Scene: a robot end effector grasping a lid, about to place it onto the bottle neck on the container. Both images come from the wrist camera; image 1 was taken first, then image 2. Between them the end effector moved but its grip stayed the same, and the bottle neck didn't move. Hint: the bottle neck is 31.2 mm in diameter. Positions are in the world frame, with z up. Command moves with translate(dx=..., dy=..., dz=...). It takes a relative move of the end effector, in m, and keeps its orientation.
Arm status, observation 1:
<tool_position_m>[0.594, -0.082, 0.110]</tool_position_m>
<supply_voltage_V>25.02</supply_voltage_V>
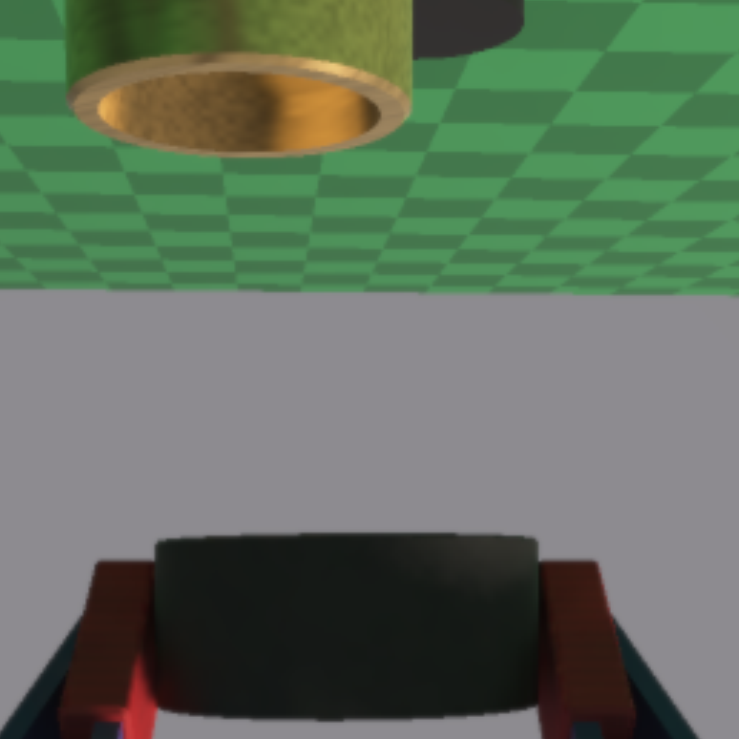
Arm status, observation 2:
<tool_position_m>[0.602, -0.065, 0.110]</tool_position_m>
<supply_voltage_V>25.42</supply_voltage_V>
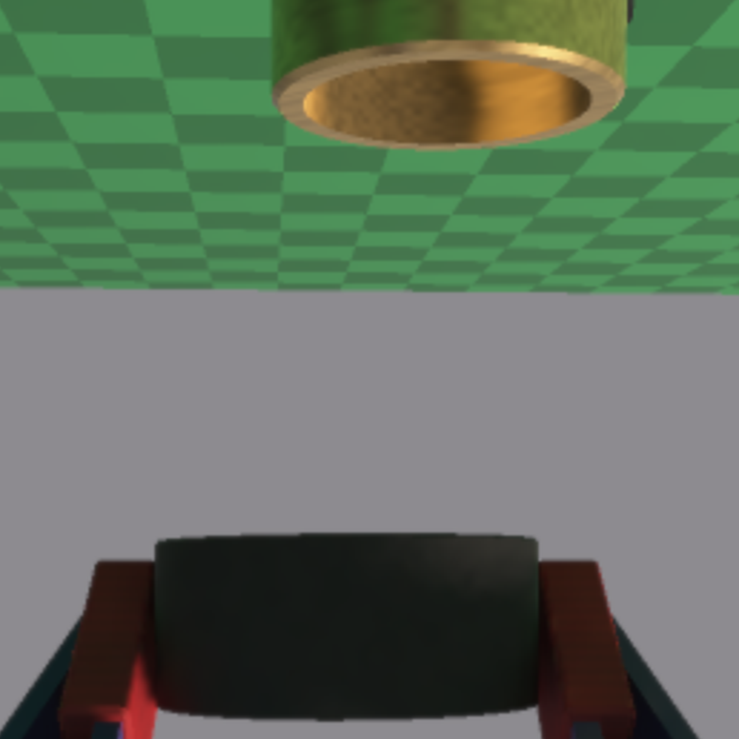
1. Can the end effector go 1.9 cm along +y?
translate(dx=0.000, dy=0.019, dz=0.000)
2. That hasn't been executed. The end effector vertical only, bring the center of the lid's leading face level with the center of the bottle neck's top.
translate(dx=0.000, dy=0.000, dz=-0.039)
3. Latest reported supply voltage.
25.42 V
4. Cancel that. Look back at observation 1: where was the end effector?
[0.594, -0.082, 0.110]
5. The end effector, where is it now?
[0.602, -0.065, 0.110]
